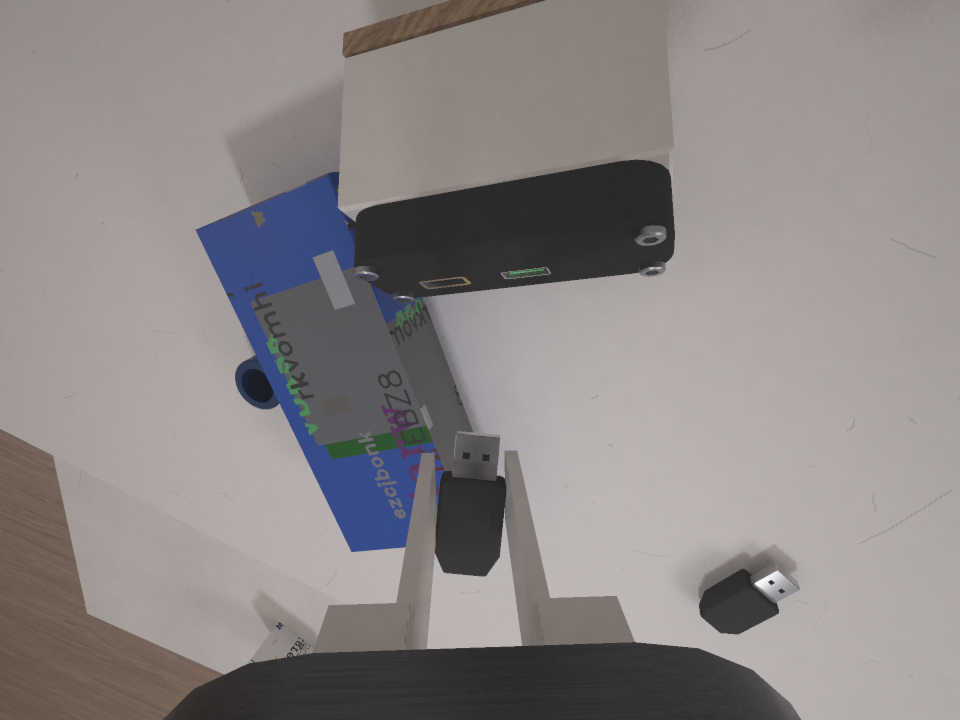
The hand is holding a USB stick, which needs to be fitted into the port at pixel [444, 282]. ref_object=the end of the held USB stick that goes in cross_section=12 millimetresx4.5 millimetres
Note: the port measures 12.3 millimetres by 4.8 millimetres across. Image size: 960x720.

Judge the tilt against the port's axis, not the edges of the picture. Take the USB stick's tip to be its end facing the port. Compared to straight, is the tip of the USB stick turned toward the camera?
Yes

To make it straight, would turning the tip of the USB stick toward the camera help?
No

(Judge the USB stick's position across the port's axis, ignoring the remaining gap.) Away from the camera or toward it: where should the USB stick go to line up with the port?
Away from it

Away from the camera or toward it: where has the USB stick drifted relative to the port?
Toward it

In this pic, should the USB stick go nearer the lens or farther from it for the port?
Farther

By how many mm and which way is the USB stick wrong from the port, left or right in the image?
10 mm right

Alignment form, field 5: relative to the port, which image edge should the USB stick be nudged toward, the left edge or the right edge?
Left edge

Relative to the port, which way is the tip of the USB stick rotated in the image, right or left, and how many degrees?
Right, 5.2 degrees

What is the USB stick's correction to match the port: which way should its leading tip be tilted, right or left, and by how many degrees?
Left, 5.2 degrees
